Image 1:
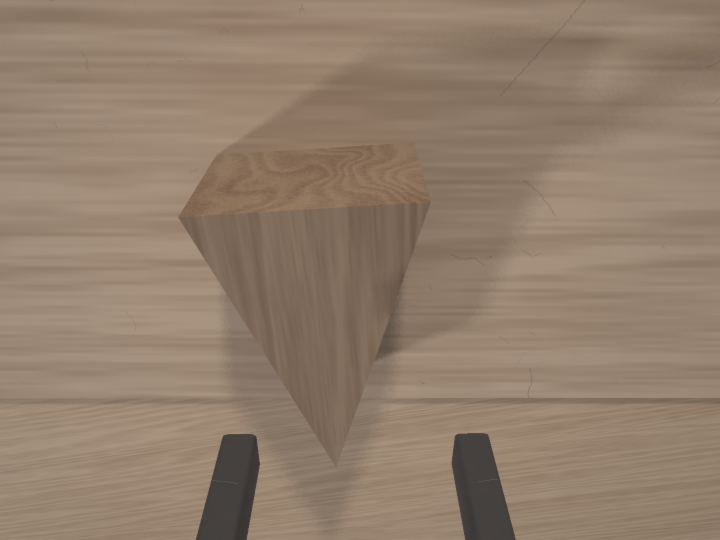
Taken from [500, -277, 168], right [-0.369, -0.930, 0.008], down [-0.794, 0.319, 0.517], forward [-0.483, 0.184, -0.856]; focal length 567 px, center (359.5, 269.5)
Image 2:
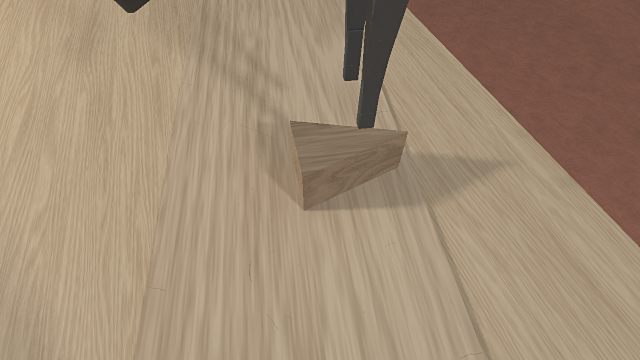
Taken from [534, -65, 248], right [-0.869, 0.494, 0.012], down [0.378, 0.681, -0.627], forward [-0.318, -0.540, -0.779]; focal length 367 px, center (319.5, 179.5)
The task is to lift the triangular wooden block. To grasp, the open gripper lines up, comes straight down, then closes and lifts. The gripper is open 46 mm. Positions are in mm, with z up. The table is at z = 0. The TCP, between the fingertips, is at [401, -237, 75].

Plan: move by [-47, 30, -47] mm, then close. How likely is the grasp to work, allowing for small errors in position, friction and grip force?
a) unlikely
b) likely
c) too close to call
a

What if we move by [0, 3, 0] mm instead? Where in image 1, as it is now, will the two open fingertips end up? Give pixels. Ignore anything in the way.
[247, 452] and [441, 451]

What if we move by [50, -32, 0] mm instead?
[289, 228] and [539, 228]

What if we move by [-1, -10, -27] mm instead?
[307, 367] and [474, 366]
